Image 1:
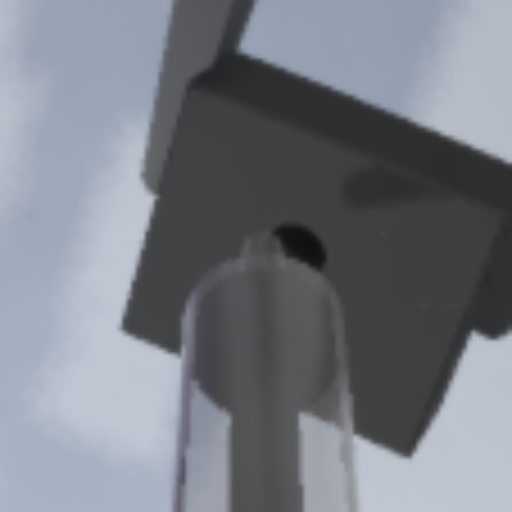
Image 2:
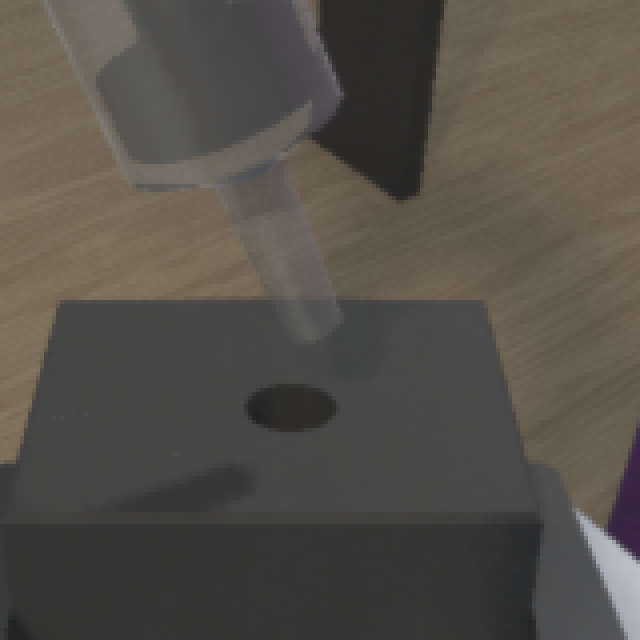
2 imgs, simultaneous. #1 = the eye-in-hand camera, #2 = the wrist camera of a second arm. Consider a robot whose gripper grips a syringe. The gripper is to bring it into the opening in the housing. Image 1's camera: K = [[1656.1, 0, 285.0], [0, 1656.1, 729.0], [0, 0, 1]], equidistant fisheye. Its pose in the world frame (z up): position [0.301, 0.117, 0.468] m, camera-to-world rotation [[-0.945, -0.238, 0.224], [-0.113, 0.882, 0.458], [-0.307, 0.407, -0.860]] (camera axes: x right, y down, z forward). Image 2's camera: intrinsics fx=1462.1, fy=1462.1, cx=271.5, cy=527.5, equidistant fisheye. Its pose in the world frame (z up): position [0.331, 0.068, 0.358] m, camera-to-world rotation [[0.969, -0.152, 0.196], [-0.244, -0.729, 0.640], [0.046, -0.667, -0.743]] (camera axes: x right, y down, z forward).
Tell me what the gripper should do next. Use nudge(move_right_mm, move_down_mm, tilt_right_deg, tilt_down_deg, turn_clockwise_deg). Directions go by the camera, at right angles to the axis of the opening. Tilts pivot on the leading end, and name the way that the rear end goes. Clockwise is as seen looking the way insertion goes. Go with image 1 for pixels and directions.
nudge(0.6, 4.3, -20, -6, 0)
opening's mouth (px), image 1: (295, 253)
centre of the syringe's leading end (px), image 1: (262, 249)
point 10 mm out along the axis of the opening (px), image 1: (267, 282)
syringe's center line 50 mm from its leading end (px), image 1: (265, 492)
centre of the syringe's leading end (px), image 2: (314, 326)
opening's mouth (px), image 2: (290, 407)
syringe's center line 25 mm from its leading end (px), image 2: (197, 50)
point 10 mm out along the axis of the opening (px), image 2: (291, 304)
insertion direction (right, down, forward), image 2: [0.00, 0.81, 0.59]
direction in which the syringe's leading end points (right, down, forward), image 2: [0.36, 0.75, 0.56]
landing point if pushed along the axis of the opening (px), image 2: (313, 431)
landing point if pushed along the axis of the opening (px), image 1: (290, 221)

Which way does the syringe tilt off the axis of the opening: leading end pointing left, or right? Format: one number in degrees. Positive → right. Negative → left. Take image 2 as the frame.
21
